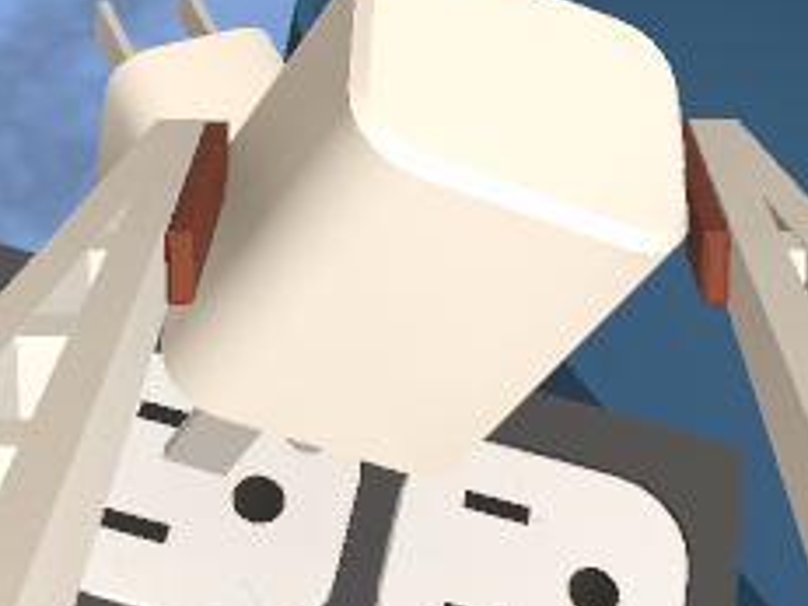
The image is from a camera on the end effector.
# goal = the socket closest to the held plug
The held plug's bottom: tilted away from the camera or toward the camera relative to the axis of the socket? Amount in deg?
Away, 1°
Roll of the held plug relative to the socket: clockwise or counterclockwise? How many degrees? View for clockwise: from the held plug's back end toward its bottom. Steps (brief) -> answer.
Across its bottom, its midline runs from (171, 394) to (324, 440)
Matched to the socket, that would run from (174, 381) to (322, 452)
So it's rolled about 10° counterclockwise
Answer: Counterclockwise, 10°
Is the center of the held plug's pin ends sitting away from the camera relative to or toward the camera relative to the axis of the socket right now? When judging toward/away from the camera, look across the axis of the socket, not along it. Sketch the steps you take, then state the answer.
Bottom at (248, 417), socket at (202, 483)
Gap along the axis ≈ 9.9 mm
Pushed straight in, it lands at (236, 474)
Its miss has a component of 15.2 px away from the camera
Scale that way ≈ 8.92 px/mm
Offset = 15.2 / 8.92 = 1.7 mm
Answer: Away
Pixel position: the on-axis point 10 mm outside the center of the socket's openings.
(214, 425)
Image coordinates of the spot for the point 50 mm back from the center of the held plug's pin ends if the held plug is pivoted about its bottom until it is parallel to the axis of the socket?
(326, 63)
